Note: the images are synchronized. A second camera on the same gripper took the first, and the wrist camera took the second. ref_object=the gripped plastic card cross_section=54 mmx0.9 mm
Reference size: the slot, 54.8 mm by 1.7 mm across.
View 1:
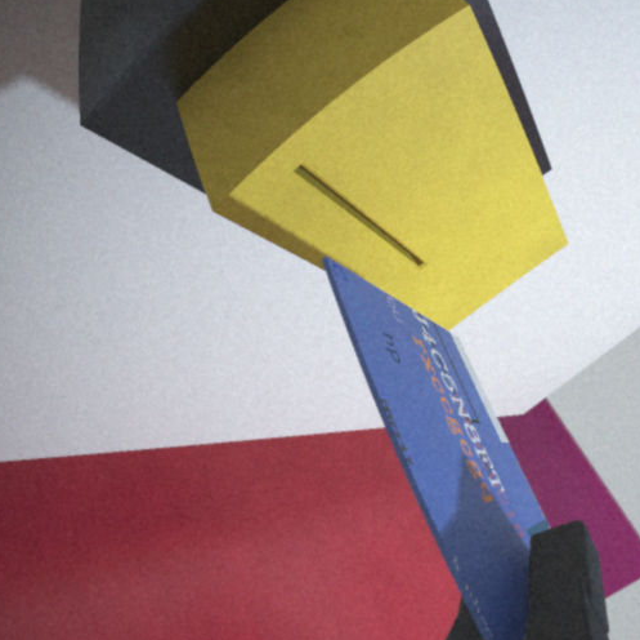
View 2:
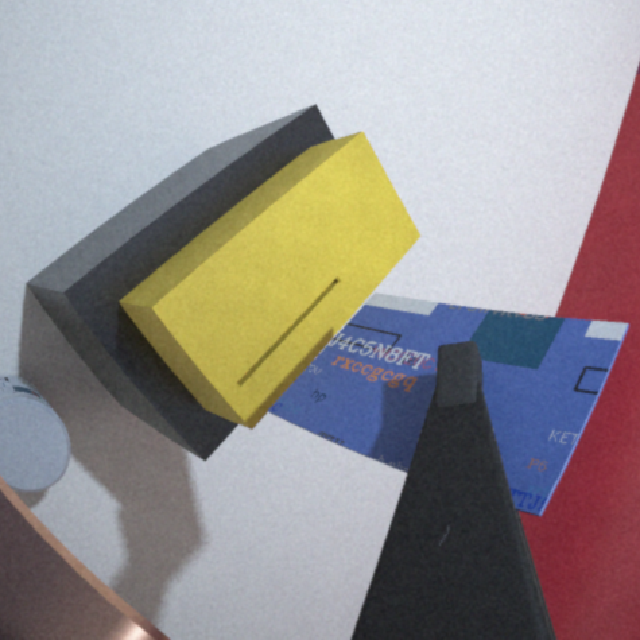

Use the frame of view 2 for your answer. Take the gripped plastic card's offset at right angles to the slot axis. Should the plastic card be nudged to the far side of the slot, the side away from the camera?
Yes
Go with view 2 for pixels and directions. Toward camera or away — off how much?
2.6 mm toward the camera.
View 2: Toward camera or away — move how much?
2.6 mm away from the camera.
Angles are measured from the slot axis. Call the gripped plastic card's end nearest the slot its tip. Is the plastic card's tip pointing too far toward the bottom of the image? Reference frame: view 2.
No
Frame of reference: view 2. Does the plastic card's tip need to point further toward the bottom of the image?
Yes
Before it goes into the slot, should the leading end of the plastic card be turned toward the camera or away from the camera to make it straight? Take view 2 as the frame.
away
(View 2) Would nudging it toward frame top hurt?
No
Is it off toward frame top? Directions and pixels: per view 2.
No
